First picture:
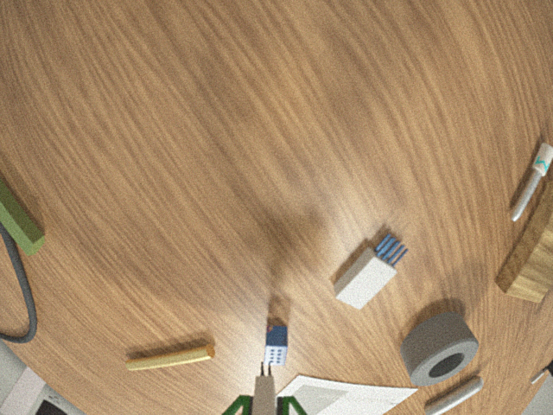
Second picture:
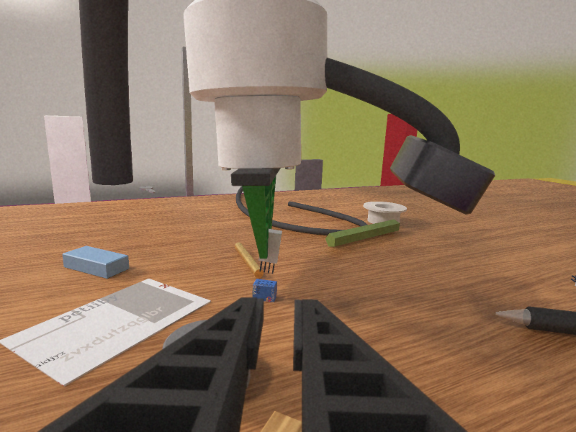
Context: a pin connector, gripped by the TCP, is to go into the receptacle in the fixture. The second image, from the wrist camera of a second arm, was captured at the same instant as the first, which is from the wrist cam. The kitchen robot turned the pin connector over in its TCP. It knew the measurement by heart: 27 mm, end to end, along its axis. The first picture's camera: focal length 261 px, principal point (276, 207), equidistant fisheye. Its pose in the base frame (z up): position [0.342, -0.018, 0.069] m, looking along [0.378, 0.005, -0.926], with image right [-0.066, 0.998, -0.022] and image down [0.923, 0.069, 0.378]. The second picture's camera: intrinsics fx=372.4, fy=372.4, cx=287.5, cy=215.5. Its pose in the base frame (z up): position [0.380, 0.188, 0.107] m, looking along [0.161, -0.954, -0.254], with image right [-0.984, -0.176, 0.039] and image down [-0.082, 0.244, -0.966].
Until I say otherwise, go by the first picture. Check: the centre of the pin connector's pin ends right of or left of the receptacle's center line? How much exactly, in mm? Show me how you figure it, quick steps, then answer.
Leading end at (266, 368), receptacle at (275, 356)
Gap along the axis ≈ 5.8 mm
Pushed straight in, it lands at (267, 356)
Its miss has a component of 8.0 px left
Scale that way ≈ 2.67 px/mm
Offset = 8.0 / 2.67 = 3.0 mm
Answer: left, 3.0 mm
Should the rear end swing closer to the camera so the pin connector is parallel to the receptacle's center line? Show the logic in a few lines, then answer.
If it were straight, the pin connector would be seen about 58° from end-on
It's seen about 51° from end-on
Its rear end leans 58 - 51 = 7° closer to the camera, so its leading end points farther from the camera
Answer: no
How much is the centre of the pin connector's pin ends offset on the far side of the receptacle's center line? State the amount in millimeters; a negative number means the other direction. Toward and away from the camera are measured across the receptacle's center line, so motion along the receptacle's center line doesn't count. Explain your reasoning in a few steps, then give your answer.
The first picture: leading end at (266, 368), receptacle at (275, 356)
The second picture: leading end at (266, 271), receptacle at (265, 282)
Let g be the gap along the axis, d the offset away from the first picture's camera, and s the offset to the right in the first picture
s ≈ -3.0 mm
In the first picture it looks 4.7 mm out along the axis: 0.82 g + 0.57 d + 0.01 s = 4.7
In the second picture it looks 0.7 mm across the axis (right is positive): -0.98 d - 0.2 s = 0.7
Solving: g = 5.8 mm, d = -0.1 mm
Answer: -0.1
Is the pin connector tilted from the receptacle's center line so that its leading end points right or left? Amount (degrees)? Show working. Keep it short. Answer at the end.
Leading end at (266, 368)
10 mm back along its center line: (265, 390)
If it were straight, that would be at (265, 391)
The difference has a component of 0.5 px right
At about 3.01 px/mm, that's 0.5 / 3.01 = 0.2 mm
Its rear end leans asin(0.2 / 10) = 1° that way, so its leading end points left
Answer: left, 1°
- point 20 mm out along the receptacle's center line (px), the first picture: (273, 402)
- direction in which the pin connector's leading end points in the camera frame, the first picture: [0.00, -0.27, 0.96]
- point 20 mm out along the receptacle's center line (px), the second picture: (265, 251)
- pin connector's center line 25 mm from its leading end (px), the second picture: (272, 233)
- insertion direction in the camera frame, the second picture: [-0.04, 0.97, 0.25]
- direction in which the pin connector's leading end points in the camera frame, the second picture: [-0.15, 0.95, 0.28]
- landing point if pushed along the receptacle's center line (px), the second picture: (266, 280)
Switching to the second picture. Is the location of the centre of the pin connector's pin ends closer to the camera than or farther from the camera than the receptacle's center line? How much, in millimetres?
farther, 2.9 mm
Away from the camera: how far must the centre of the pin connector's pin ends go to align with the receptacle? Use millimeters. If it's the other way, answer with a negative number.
-2.9
